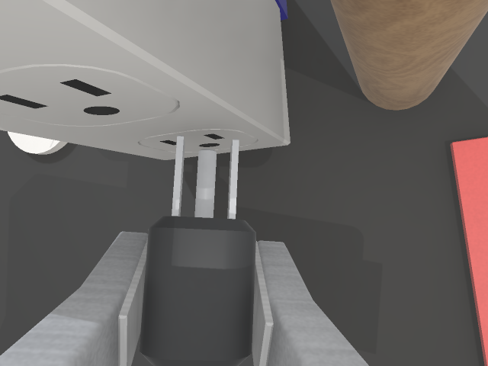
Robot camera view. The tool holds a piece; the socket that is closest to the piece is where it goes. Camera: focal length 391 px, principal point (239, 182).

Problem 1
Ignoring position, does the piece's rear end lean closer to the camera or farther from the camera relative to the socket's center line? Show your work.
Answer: If it were straight, the piece would be seen about 80° from end-on
It's seen about 76° from end-on
Its rear end leans 80 - 76 = 4° closer to the camera, so its tip points farther from the camera
=> Closer

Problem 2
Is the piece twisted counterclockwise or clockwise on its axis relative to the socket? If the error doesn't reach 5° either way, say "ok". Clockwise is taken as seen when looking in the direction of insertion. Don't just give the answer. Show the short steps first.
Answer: Across its tip, its midline runs from (179, 143) to (236, 146)
Matched to the socket, that would run from (182, 146) to (234, 143)
So it's rolled about 25° clockwise
=> Clockwise

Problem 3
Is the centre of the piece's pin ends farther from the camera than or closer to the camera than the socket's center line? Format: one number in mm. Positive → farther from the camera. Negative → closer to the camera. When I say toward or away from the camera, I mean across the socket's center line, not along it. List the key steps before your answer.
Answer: Tip at (208, 145), socket at (200, 142)
Gap along the axis ≈ 2.6 mm
Pushed straight in, it lands at (207, 134)
Its miss has a component of 7.3 px closer to the camera
Scale that way ≈ 0.71 px/mm
Offset = 7.3 / 0.71 = 10.3 mm
=> -10.3
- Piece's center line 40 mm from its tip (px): (198, 310)
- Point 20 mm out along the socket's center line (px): (205, 214)
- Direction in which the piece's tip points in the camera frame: [0.04, -0.99, 0.15]
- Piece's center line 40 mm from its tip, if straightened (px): (218, 307)
